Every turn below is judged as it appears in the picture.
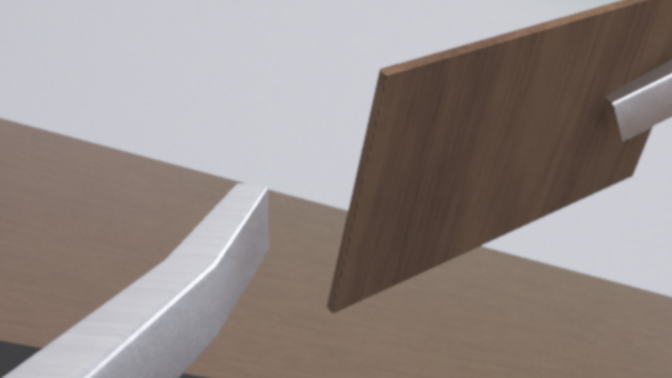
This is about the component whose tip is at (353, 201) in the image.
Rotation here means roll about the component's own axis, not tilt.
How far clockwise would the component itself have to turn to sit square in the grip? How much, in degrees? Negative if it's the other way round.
-16
